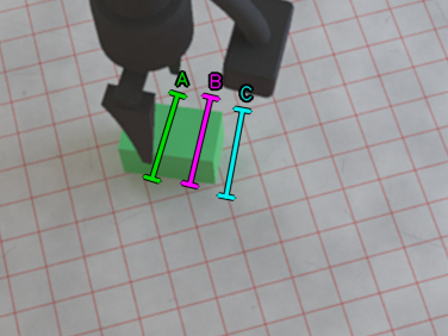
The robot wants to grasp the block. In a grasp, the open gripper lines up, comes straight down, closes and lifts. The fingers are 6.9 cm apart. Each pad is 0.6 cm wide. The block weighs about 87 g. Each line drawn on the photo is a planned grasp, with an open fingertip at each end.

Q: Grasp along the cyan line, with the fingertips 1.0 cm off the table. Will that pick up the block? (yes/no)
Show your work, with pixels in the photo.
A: Open fingertips: (226, 196) and (242, 110)
Way in: clear.
Between the pads: nothing. They close 0.7 cm to the side of it.
Answer: no
